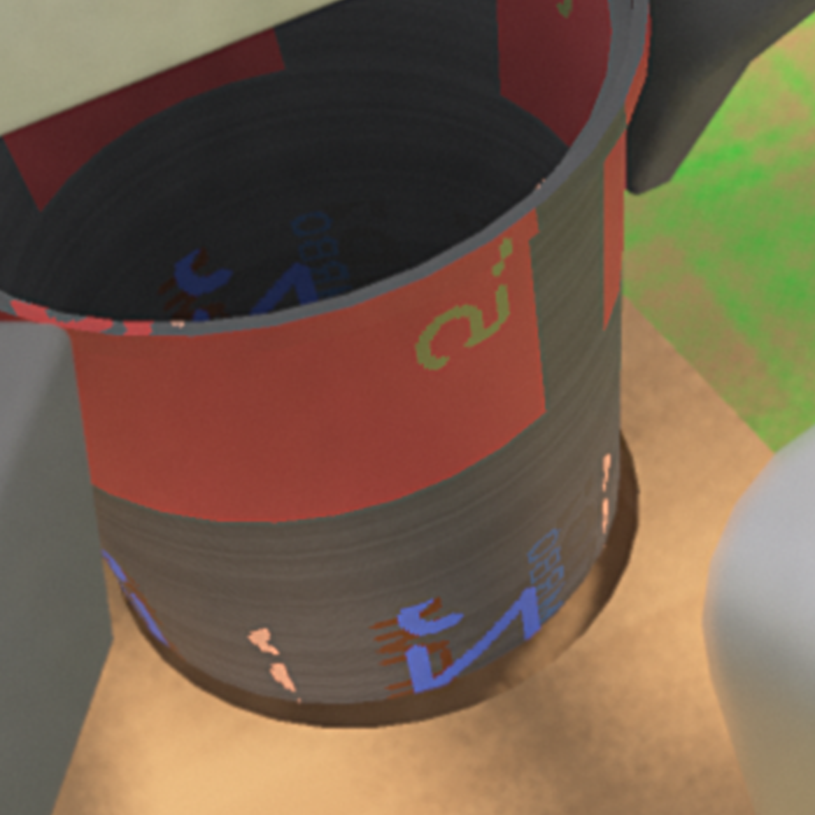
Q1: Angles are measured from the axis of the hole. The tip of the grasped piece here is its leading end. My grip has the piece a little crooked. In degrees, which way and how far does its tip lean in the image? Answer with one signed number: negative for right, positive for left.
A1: -2°
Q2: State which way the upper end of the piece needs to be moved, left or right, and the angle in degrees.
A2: Right, 2 degrees
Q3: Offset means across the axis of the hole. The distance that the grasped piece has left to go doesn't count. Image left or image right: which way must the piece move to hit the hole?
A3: Image right
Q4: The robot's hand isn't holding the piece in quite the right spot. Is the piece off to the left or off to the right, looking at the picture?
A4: It's off to the left.
